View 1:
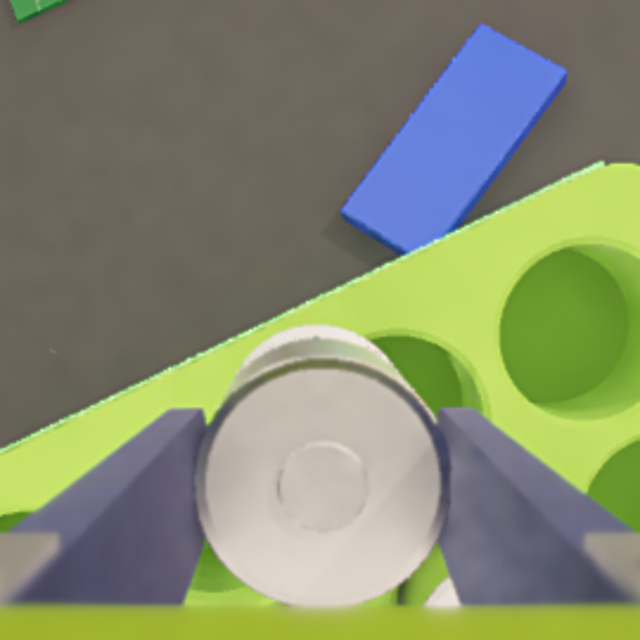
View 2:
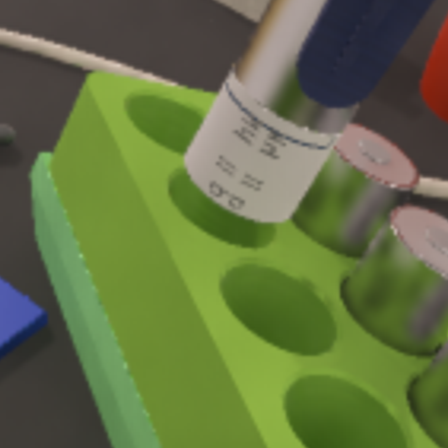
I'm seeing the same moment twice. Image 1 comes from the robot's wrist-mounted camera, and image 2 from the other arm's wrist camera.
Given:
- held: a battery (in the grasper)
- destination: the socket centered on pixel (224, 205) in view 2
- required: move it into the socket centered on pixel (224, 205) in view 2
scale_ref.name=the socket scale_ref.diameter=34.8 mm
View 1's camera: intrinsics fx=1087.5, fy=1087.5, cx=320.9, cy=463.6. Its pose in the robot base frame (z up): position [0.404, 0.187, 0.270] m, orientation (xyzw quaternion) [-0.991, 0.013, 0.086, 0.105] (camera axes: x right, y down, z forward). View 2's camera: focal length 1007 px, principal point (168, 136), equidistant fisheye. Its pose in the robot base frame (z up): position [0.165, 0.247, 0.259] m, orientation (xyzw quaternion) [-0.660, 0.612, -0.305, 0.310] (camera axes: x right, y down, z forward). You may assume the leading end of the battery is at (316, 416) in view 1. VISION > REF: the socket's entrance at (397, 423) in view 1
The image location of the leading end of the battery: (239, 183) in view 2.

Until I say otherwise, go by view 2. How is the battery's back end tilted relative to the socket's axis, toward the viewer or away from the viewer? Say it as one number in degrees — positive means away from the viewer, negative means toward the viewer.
1
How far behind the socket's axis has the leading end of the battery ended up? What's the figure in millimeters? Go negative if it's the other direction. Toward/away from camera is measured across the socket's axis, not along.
-16.3
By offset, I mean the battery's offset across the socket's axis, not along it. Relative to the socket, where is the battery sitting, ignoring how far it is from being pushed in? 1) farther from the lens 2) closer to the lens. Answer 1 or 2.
2
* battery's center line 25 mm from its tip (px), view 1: (318, 439)
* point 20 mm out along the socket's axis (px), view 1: (405, 438)
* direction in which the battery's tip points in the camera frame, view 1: [-0.02, -0.19, 0.98]
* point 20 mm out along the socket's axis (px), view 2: (255, 151)
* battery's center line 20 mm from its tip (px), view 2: (273, 124)
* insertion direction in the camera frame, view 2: [-0.40, 0.79, 0.46]
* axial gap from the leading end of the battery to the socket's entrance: 17.1 mm
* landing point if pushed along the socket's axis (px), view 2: (212, 231)
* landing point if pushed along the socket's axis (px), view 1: (317, 405)
